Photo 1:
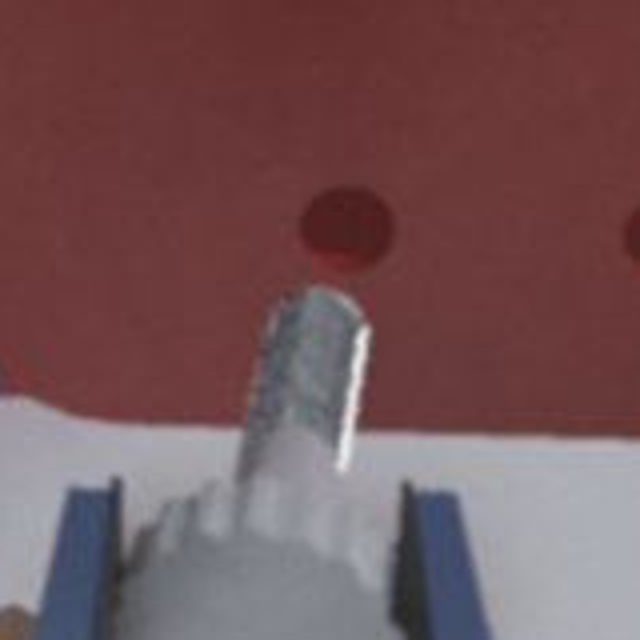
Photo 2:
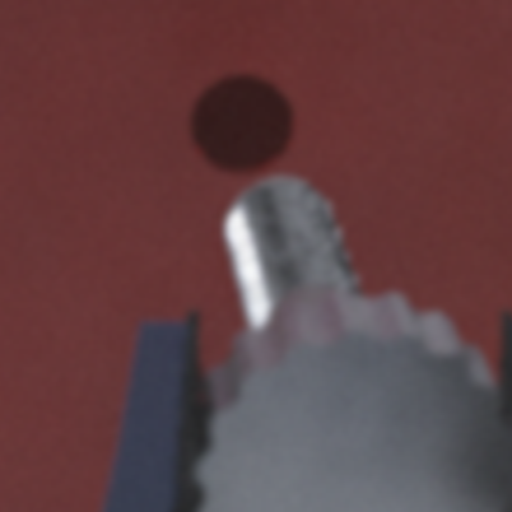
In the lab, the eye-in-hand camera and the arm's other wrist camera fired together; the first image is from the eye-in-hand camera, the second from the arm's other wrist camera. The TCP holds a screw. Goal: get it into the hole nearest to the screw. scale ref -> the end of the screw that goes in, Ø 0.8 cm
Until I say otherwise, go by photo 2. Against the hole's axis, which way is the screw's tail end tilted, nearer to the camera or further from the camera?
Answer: further

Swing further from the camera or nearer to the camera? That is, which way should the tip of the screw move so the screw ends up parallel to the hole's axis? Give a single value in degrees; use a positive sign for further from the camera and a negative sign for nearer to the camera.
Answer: +2

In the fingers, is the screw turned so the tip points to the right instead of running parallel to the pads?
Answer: no

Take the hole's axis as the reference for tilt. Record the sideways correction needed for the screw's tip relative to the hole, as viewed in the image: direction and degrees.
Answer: Right, 4°

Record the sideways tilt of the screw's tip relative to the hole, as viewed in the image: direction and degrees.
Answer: Left, 4°

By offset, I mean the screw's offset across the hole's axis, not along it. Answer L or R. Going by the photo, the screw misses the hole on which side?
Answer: R

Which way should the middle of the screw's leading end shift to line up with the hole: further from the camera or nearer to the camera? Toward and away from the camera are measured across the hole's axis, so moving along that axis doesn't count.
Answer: nearer

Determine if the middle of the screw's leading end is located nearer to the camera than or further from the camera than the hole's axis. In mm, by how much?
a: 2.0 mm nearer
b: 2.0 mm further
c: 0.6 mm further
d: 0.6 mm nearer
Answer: b
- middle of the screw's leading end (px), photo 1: [316, 329]
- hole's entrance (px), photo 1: [346, 229]
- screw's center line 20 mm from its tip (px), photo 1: [289, 468]
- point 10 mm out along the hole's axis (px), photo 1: [345, 288]
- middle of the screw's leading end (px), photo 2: [279, 225]
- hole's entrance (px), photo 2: [242, 125]
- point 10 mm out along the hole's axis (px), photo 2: [245, 163]
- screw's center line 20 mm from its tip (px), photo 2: [314, 334]
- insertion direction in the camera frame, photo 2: [-0.04, -0.36, 0.93]
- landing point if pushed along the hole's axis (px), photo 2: [270, 145]
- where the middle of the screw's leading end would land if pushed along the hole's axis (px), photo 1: [321, 210]
